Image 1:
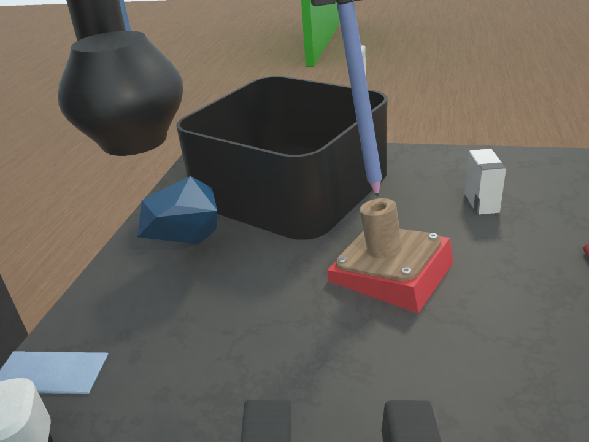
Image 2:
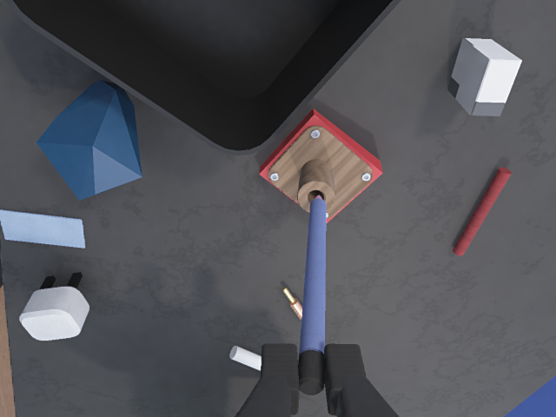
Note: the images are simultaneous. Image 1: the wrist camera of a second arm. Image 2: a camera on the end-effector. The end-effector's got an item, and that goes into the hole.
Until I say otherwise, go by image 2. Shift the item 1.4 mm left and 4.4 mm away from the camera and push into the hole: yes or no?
Yes. It's already straight, so go ahead.
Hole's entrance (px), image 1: (377, 206)
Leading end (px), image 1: (377, 196)
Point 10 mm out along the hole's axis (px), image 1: (375, 191)
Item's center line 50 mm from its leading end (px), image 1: (363, 115)
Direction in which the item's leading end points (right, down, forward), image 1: [0.21, 0.86, 0.46]
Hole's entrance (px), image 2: (315, 198)
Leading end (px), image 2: (318, 195)
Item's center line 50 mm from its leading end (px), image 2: (316, 249)
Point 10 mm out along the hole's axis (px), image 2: (315, 207)
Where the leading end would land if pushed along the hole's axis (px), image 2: (318, 191)
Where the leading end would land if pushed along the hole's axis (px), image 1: (378, 202)
